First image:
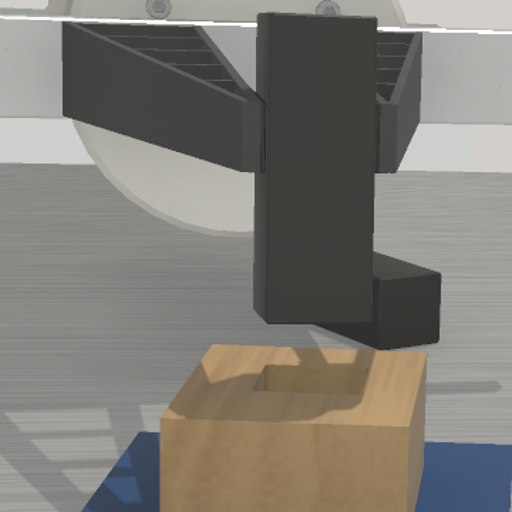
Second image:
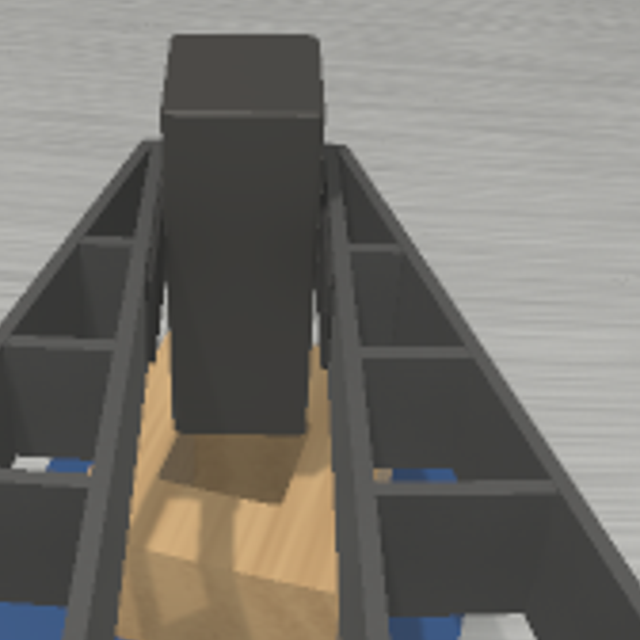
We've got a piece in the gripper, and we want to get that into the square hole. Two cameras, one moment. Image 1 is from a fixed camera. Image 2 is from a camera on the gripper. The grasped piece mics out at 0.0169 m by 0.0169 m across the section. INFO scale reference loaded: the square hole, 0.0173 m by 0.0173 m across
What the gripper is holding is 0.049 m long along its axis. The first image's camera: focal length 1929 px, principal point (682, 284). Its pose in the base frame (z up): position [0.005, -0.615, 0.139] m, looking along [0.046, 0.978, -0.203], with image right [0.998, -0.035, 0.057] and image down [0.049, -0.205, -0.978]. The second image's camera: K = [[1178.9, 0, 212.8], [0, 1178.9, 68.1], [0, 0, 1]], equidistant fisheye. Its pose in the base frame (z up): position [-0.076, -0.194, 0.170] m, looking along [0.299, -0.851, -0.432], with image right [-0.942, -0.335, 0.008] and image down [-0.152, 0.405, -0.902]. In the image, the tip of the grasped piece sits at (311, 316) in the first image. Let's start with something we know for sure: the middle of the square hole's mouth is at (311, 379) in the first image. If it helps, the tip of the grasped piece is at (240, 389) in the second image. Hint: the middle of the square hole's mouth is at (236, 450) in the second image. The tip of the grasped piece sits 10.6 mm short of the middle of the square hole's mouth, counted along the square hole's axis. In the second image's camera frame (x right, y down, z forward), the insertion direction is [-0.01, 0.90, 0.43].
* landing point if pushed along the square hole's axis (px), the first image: (310, 380)
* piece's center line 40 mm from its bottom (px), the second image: (243, 138)
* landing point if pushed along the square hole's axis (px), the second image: (238, 446)
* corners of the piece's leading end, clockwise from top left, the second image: (180, 343), (303, 346), (306, 437), (172, 434)
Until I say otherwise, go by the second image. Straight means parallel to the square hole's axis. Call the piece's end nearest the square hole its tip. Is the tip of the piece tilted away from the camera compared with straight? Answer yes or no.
yes
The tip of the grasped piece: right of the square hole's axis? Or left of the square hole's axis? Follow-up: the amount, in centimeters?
right, 0.03 cm
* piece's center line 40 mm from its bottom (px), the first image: (315, 69)
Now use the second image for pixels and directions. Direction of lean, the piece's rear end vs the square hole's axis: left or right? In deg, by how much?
left, 1°
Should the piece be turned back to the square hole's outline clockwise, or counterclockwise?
clockwise
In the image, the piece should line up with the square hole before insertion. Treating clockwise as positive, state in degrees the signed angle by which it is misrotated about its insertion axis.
-15°
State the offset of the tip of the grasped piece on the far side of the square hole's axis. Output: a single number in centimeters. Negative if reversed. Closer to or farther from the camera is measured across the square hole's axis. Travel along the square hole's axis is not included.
+0.07
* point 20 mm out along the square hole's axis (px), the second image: (239, 337)
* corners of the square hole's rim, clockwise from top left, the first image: (265, 364), (369, 368), (359, 394), (250, 390)
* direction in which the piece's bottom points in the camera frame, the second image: [0.01, 0.86, 0.51]
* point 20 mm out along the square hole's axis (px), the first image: (313, 259)
